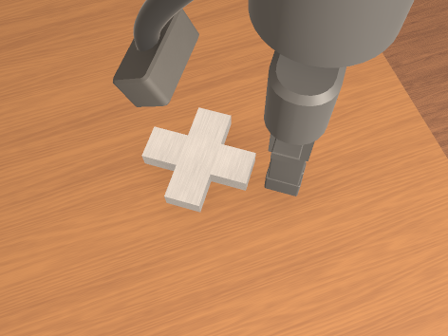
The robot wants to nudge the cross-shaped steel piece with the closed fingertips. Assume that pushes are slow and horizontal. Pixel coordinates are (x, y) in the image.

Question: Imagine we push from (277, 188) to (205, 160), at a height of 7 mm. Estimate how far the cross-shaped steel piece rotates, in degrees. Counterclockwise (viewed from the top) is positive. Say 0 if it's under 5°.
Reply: 0
